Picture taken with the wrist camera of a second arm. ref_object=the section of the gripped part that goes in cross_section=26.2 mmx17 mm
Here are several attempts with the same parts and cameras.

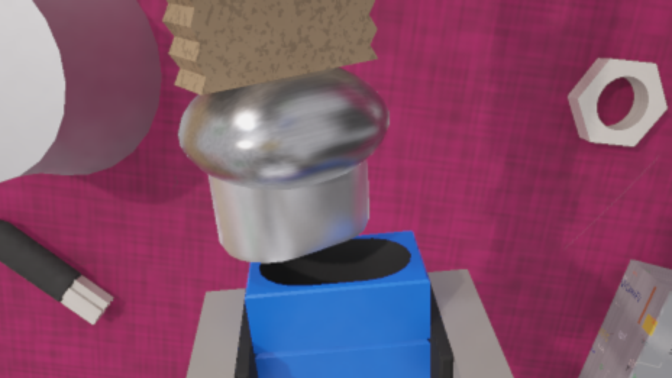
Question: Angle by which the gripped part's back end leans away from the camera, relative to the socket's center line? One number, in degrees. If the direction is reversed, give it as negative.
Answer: 0

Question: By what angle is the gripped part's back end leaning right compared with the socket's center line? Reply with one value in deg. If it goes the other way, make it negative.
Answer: 1

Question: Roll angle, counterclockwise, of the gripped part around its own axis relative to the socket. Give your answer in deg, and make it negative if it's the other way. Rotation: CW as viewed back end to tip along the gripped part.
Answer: 32

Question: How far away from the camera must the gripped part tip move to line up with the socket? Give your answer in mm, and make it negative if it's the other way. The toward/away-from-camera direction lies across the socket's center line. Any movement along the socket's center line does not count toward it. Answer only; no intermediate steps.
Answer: 0

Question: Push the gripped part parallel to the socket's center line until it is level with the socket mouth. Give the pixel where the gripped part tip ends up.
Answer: (300, 265)

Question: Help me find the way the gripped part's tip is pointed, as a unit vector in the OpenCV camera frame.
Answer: [0.06, 0.82, 0.56]

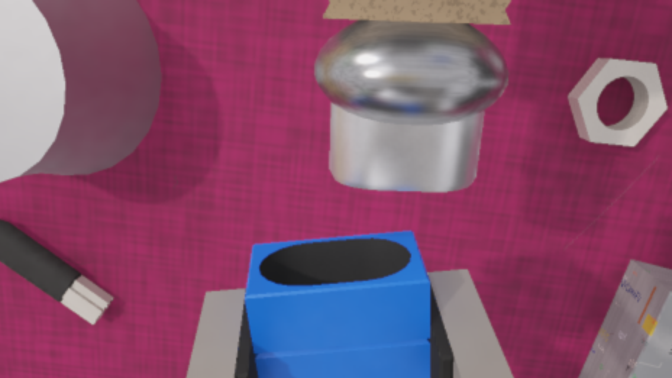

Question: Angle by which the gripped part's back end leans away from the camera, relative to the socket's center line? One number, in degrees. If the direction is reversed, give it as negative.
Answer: 4

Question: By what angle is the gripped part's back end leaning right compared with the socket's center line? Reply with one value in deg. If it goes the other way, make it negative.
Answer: 6

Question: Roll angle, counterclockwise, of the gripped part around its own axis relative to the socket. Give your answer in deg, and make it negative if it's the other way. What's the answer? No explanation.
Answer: -3

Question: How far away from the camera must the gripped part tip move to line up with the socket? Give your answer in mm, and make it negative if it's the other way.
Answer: -13

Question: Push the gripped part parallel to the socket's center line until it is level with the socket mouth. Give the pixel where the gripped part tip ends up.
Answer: (403, 227)

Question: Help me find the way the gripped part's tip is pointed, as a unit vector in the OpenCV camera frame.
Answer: [-0.03, 0.86, 0.51]

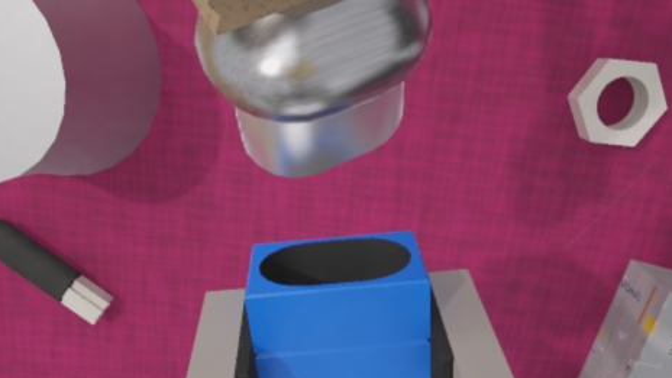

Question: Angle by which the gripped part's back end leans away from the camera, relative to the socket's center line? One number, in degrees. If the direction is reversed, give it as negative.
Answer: -29

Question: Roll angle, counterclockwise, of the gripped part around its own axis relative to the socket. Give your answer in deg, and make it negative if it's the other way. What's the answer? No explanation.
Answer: 23

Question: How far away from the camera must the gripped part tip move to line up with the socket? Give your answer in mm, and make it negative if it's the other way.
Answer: -3

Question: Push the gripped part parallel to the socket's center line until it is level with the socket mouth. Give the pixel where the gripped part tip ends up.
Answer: (334, 253)

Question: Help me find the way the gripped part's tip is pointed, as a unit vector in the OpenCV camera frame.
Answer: [0.05, 0.45, 0.89]

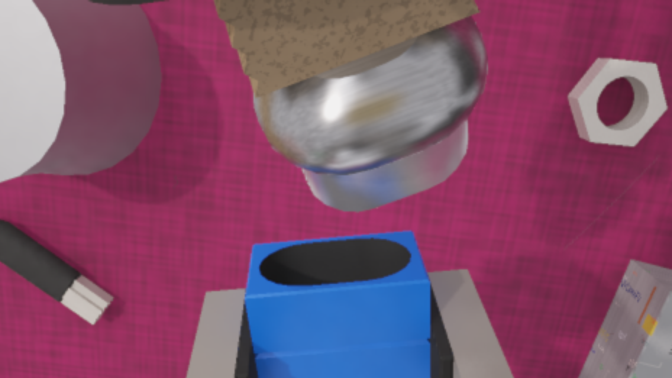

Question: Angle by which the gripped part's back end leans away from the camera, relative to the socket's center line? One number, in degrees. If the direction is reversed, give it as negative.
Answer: -34

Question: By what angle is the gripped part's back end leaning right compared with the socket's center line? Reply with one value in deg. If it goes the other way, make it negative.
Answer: -9

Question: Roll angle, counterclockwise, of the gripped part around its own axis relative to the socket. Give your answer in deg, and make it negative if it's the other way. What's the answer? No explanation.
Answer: 8

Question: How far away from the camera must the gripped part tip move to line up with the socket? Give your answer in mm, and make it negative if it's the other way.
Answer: 0

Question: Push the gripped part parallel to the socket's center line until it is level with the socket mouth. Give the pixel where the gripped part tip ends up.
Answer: (390, 255)

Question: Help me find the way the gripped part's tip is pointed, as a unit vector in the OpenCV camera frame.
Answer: [0.21, 0.36, 0.91]
